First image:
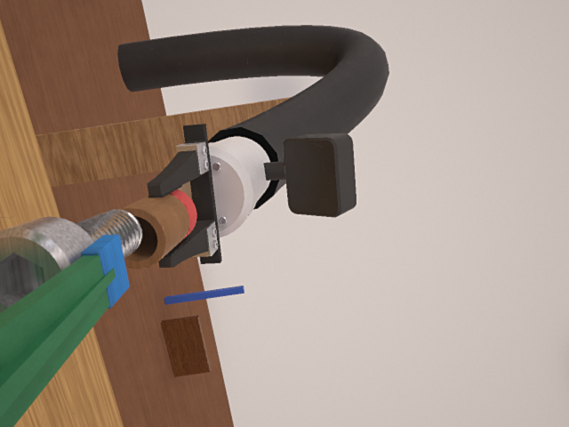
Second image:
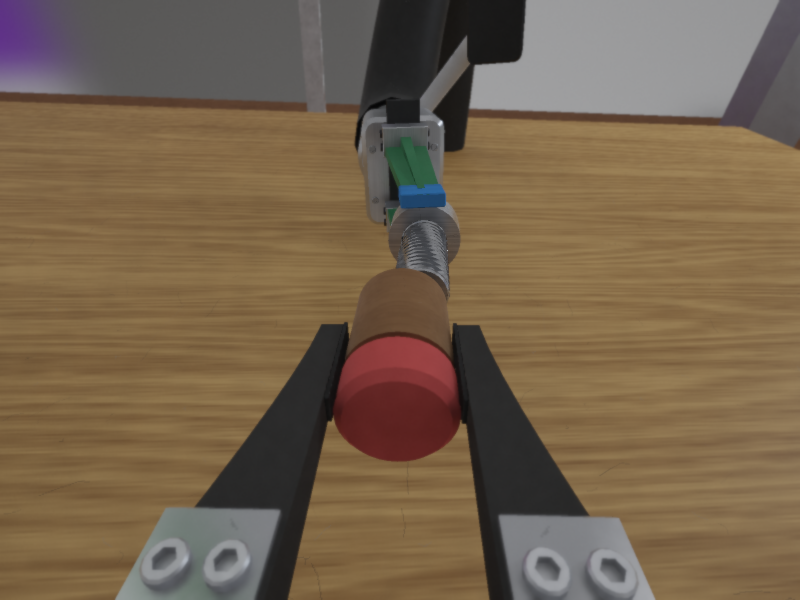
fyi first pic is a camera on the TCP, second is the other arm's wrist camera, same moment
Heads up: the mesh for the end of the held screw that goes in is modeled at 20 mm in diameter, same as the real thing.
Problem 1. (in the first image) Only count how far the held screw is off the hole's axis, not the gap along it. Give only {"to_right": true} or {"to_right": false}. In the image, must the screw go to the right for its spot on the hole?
{"to_right": true}

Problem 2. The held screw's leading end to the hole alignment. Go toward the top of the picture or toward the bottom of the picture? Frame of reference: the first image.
down

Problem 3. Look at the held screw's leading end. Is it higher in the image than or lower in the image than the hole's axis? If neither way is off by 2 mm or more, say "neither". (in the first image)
higher

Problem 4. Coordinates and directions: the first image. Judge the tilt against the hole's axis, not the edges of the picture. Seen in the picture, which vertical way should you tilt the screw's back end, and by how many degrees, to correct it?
Down, 3°
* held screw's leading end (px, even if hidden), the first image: (119, 232)
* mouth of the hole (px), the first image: (134, 238)
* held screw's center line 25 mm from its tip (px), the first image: (89, 248)
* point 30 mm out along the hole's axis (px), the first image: (101, 261)
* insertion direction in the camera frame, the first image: [0.11, -0.23, 0.97]
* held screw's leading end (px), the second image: (420, 294)
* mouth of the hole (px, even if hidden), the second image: (402, 307)
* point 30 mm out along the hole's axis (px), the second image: (404, 266)
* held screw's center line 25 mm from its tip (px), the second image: (422, 262)
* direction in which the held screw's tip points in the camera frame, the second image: [-0.08, 0.51, -0.86]
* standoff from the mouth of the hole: 0.0103 m
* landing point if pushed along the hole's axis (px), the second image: (420, 310)
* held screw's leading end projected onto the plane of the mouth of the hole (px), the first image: (130, 225)

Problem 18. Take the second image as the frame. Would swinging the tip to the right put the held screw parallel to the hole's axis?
yes

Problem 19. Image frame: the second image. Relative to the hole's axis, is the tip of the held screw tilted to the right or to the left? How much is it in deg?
left, 3°
